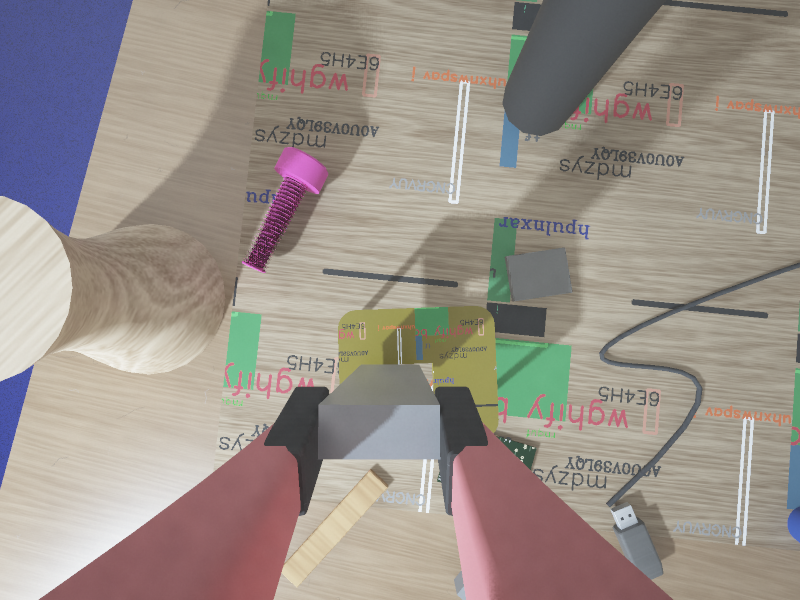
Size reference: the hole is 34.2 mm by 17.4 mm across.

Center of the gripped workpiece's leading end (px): (390, 377)
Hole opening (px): (401, 380)
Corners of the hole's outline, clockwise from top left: (369, 365), (432, 363), (434, 395), (370, 397)

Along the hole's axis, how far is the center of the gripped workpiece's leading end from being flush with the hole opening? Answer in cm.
Unclear from nearly end-on: probably 0 to 1.3 cm. A look from the side would settle it.
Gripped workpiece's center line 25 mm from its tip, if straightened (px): (388, 387)
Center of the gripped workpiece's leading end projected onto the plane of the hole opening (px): (390, 374)

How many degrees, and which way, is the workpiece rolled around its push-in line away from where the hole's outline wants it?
2.0° clockwise.

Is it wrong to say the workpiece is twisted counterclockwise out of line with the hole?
Yes

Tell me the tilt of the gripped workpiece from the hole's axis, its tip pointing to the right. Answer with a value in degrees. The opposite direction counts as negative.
-0.1

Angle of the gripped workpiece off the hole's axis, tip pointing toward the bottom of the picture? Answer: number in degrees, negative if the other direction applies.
2.2

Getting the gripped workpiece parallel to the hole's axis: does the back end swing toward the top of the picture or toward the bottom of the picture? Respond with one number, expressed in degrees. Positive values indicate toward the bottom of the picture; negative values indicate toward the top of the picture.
2.2

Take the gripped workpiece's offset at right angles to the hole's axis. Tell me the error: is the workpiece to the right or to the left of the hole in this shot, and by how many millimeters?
To the left, 6 millimeters

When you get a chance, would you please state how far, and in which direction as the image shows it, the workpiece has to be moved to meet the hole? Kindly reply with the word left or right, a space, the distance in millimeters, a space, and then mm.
right 6 mm

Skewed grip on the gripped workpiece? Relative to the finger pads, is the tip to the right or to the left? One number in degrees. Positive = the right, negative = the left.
0.0

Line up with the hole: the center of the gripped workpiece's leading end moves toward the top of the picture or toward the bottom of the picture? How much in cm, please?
0.3 cm down
